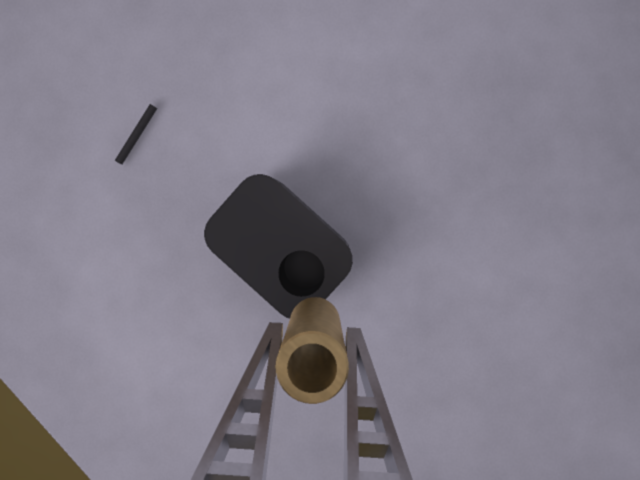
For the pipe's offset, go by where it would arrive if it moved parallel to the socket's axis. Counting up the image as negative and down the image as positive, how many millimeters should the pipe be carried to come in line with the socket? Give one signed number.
-9.6 mm
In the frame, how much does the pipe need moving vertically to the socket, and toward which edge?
9.6 mm, toward the top edge
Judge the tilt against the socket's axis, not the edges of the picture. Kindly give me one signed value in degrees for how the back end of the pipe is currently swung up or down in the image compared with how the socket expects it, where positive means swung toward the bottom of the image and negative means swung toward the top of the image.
-2°
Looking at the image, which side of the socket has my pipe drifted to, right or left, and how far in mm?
Right, 8.0 mm
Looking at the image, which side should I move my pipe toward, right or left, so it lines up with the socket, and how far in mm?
Left, 8.0 mm
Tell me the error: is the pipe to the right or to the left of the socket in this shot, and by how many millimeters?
To the right, 8.0 millimeters
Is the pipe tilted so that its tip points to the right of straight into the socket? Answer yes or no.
no
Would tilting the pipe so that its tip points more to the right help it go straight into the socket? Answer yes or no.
yes
